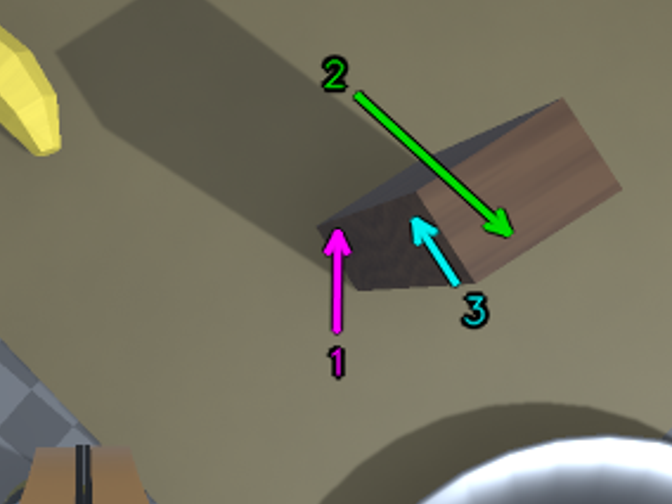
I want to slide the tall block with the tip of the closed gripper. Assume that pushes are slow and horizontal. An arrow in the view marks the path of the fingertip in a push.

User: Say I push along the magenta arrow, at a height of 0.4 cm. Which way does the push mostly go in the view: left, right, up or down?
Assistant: up

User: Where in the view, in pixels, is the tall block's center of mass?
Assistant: [442, 211]

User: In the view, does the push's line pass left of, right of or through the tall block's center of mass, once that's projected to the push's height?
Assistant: Left of it

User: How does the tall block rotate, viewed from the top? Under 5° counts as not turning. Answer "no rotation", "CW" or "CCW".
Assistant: CW
